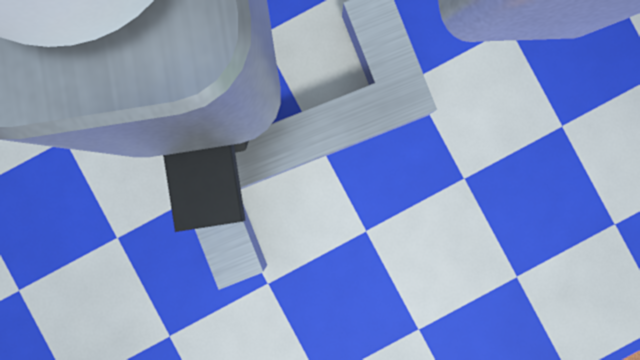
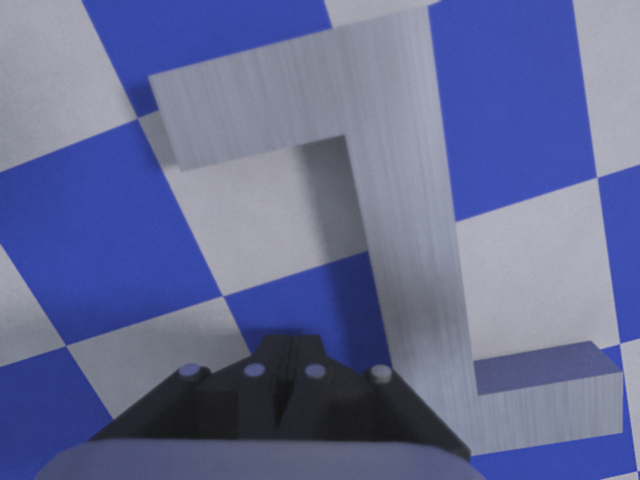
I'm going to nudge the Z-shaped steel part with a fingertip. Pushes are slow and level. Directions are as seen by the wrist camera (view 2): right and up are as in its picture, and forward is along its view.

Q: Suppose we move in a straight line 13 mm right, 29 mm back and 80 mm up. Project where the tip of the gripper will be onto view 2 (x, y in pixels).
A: [345, 42]

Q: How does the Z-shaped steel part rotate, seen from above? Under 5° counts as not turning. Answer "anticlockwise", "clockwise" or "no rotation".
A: clockwise

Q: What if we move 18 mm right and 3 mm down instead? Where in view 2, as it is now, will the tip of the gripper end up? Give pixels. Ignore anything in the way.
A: [355, 382]
